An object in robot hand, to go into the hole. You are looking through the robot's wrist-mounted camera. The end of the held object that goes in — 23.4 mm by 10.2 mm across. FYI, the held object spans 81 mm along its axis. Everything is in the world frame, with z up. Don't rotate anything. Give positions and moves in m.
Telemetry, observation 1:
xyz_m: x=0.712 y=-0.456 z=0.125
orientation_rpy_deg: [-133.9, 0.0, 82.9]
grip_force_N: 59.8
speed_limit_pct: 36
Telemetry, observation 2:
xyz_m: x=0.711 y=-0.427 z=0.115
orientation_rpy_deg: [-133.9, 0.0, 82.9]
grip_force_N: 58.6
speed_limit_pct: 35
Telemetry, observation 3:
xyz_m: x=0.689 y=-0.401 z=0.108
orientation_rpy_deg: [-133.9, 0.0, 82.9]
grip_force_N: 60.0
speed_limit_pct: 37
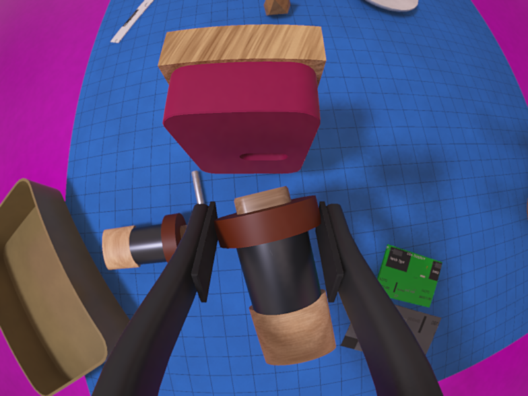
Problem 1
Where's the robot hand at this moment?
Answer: x=0.689 y=-0.401 z=0.108

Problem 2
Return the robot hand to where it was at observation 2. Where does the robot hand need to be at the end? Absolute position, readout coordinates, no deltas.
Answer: x=0.711 y=-0.427 z=0.115
